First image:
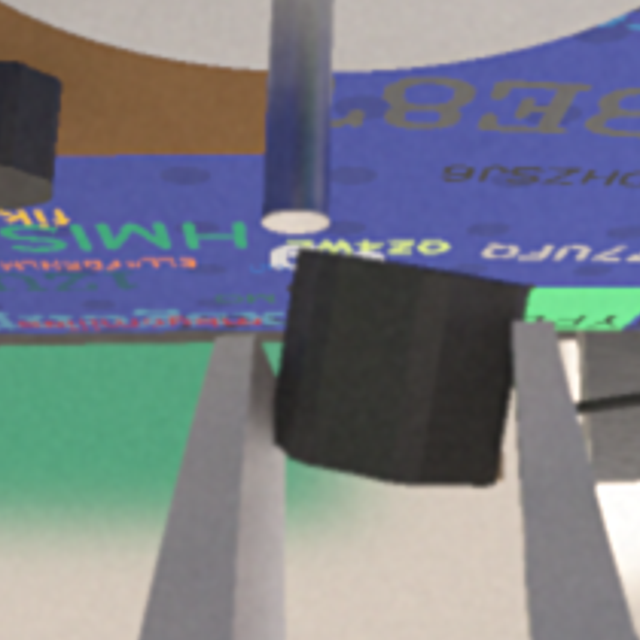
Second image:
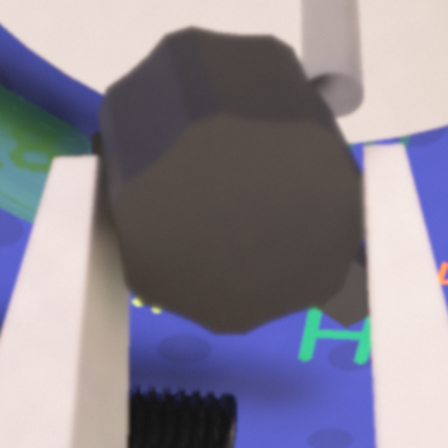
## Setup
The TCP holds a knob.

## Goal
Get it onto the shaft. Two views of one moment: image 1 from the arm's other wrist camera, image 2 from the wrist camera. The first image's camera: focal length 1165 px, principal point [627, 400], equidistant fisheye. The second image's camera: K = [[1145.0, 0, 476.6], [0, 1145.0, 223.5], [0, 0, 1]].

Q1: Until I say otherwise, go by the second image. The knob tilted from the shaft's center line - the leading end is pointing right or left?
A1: Left
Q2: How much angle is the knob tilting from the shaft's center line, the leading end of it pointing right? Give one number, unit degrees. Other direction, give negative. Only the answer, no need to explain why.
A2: -11
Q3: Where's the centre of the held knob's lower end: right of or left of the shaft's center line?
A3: Left
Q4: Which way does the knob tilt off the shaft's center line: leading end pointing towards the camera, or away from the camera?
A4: Away
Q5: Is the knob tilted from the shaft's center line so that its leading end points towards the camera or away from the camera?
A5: Away
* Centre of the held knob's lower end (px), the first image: [417, 265]
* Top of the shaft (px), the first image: [296, 222]
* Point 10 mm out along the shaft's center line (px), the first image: [295, 317]
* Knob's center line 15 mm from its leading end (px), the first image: [392, 411]
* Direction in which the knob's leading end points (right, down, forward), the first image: [0.18, -0.98, -0.10]
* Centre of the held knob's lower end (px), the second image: [216, 129]
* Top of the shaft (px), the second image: [332, 96]
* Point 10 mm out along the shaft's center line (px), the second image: [335, 161]
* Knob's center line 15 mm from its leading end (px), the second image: [239, 201]
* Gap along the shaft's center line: 5 mm
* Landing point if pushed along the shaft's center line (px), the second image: [218, 96]
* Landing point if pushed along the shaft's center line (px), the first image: [416, 217]
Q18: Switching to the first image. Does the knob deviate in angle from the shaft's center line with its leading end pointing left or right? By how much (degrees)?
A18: Right, 10°
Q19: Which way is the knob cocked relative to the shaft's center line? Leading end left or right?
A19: Right
